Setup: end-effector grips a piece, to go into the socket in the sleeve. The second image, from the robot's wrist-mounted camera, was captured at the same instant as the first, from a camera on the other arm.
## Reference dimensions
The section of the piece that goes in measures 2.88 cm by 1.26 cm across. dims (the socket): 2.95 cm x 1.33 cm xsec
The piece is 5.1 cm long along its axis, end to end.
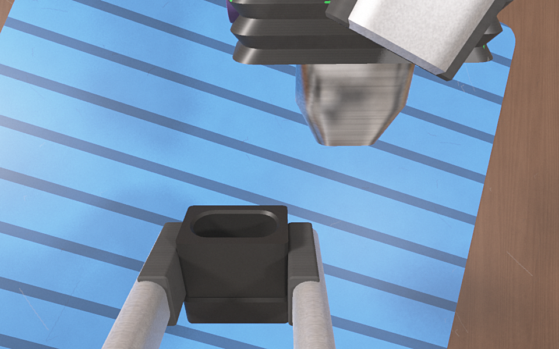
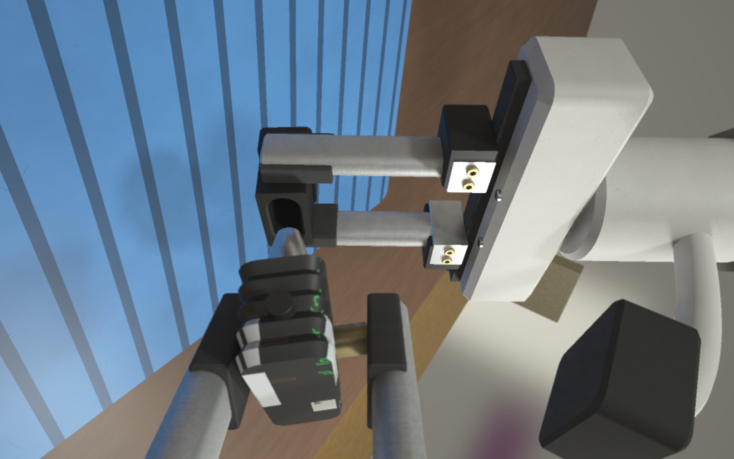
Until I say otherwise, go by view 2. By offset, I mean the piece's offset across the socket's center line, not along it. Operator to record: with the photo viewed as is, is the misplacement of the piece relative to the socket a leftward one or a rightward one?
Rightward
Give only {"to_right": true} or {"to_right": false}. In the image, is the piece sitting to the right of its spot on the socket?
{"to_right": true}
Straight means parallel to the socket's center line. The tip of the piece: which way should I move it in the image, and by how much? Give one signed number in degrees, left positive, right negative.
-5°
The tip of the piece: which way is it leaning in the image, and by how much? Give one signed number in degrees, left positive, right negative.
5°
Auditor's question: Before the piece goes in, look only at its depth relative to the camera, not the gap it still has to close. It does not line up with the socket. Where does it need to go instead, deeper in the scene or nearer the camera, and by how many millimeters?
Deeper in the scene, 35.1 mm
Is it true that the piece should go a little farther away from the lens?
Yes
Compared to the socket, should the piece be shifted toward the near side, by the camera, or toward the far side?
Toward the far side, 35.1 mm.
